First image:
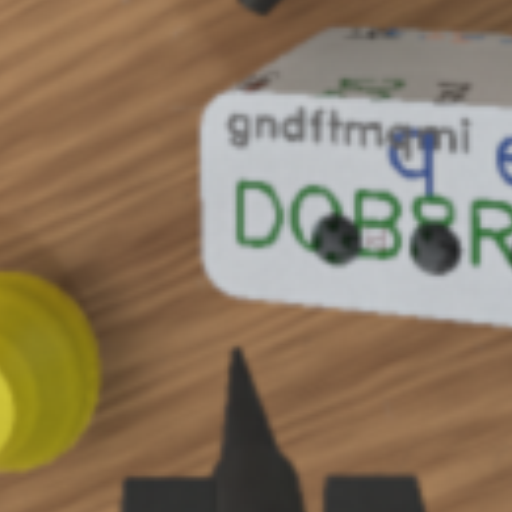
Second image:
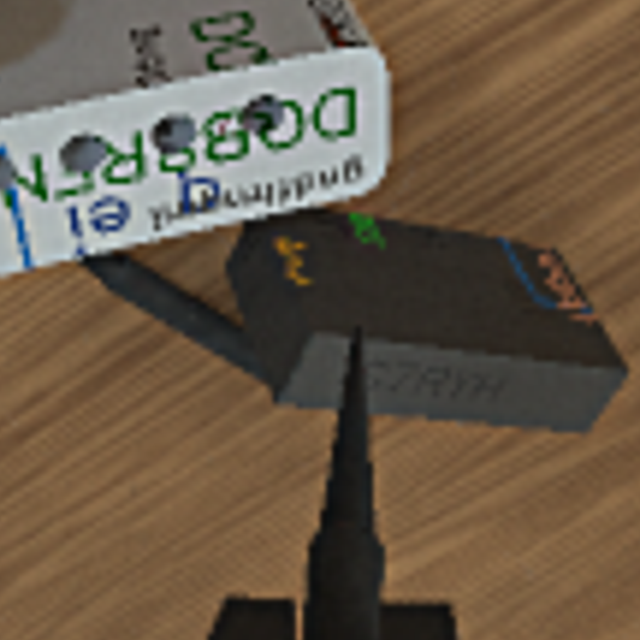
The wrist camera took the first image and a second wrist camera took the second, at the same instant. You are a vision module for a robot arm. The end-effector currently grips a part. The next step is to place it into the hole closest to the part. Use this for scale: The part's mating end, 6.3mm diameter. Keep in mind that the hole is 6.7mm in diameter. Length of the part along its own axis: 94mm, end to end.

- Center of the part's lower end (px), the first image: [236, 352]
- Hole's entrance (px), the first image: [336, 239]
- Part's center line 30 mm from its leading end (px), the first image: [252, 477]
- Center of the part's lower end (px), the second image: [358, 330]
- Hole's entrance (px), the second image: [262, 115]
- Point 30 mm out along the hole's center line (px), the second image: [324, 253]
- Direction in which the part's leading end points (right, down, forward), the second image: [0.04, -0.75, 0.66]
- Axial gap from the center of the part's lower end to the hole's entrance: 44.2 mm
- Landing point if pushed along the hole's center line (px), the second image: [262, 114]
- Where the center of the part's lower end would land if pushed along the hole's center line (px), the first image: [336, 240]
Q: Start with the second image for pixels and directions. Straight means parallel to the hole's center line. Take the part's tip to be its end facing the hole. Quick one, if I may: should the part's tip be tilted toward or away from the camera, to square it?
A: Toward
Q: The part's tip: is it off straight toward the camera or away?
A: Away, by 7°.
